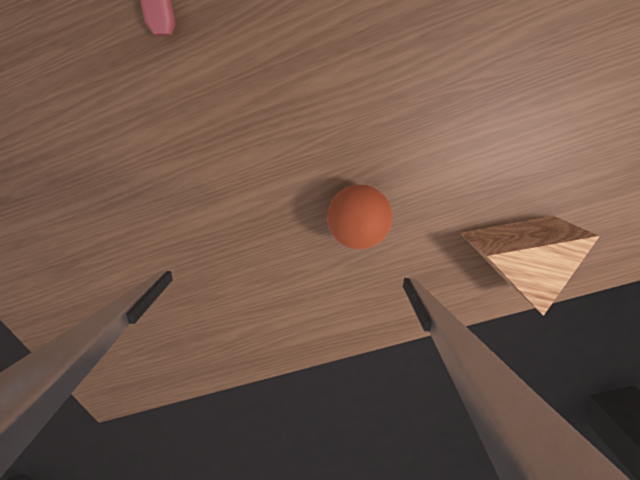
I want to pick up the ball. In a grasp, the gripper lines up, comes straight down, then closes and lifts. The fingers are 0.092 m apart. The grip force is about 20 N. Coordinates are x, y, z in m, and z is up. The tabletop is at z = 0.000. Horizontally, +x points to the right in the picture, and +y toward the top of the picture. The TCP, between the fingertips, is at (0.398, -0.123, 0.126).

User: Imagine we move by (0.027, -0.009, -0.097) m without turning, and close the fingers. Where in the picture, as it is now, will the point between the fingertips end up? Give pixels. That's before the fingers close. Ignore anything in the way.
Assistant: (339, 219)

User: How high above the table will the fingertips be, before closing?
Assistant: 0.029 m

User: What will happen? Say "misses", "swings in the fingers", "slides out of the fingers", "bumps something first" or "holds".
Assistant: holds

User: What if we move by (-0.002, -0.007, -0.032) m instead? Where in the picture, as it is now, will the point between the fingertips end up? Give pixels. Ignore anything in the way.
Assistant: (290, 258)

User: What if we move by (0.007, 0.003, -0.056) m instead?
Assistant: (309, 224)

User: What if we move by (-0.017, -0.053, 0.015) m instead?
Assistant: (249, 405)

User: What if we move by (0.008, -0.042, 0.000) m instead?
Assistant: (310, 357)
